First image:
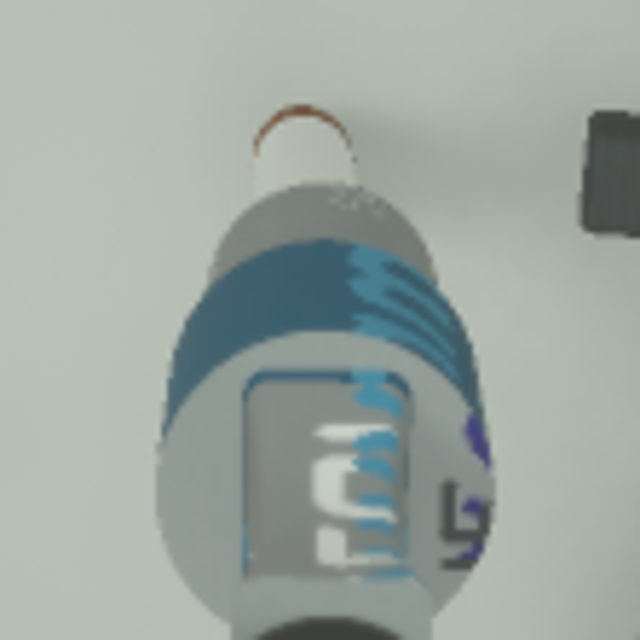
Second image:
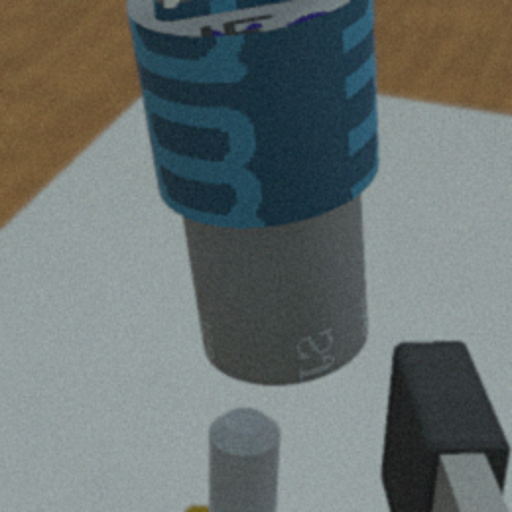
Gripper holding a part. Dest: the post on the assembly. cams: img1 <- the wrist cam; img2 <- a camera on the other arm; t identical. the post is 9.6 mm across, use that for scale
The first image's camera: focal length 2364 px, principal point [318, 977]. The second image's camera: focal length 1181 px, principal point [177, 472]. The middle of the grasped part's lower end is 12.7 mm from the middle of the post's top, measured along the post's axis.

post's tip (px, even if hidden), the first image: [321, 325]
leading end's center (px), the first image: [322, 300]
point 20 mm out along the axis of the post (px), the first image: [327, 374]
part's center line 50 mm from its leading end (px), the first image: [325, 538]
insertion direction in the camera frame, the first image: [-0.02, -0.46, 0.89]
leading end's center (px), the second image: [285, 337]
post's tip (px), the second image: [245, 420]
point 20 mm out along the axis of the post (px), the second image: [248, 290]
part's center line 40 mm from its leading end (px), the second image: [250, 17]
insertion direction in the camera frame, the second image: [0.02, 0.75, 0.66]
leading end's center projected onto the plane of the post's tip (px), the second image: [281, 416]
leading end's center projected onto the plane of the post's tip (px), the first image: [318, 272]

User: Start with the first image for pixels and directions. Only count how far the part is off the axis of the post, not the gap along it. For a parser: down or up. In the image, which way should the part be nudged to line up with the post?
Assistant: down

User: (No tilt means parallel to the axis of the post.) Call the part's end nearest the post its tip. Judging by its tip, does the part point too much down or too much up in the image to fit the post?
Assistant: up

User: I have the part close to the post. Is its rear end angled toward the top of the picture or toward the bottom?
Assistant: Bottom

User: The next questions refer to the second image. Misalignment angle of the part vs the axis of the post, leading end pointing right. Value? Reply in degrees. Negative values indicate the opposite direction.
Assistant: +7.5

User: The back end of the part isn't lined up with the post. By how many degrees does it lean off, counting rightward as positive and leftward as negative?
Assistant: -7.5°
